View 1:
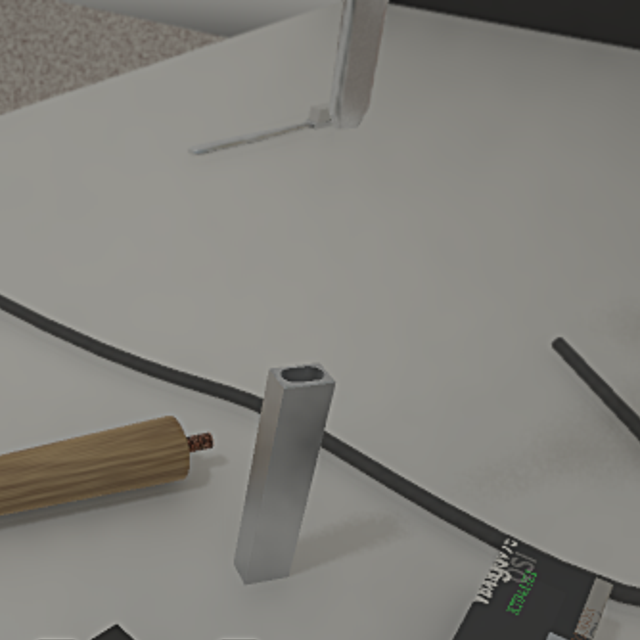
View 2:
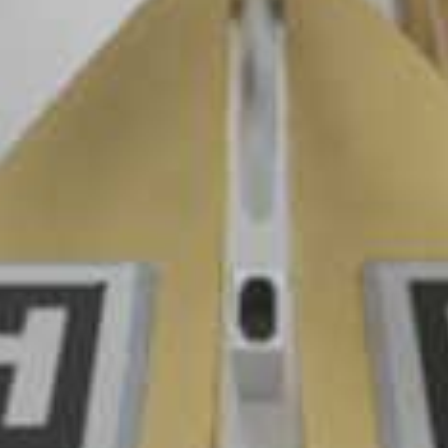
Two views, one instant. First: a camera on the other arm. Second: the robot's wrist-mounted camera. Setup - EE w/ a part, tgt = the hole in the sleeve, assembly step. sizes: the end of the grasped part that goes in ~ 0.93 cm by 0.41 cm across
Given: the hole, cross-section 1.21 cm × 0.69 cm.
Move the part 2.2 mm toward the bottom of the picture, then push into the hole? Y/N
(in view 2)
No. Tilt the part's back end 3° toward the bottom of the picture, pivoting on its leading end. Then make that move, and guide it straight in.
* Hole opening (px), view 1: (302, 374)
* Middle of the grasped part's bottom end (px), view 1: (345, 126)
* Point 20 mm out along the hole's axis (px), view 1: (317, 305)
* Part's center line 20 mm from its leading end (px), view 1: (362, 24)
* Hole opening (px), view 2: (258, 309)
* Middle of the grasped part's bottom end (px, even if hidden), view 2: (258, 198)
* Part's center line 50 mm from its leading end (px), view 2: (256, 20)
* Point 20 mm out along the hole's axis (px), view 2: (257, 285)
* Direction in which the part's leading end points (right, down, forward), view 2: [-0.01, 0.46, 0.89]
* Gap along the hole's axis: 63.1 mm
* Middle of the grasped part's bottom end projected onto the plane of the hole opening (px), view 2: (258, 296)
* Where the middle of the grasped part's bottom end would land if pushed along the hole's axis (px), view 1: (294, 374)

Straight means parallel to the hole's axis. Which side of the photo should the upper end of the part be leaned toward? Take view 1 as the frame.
The right.

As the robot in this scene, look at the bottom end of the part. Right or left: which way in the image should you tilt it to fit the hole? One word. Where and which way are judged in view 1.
left

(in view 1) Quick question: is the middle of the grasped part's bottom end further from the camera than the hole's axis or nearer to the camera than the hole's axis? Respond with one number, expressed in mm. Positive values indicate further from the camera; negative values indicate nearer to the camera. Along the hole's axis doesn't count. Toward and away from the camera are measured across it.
-1.0

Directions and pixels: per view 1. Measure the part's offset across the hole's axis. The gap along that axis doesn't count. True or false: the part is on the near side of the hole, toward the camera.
True
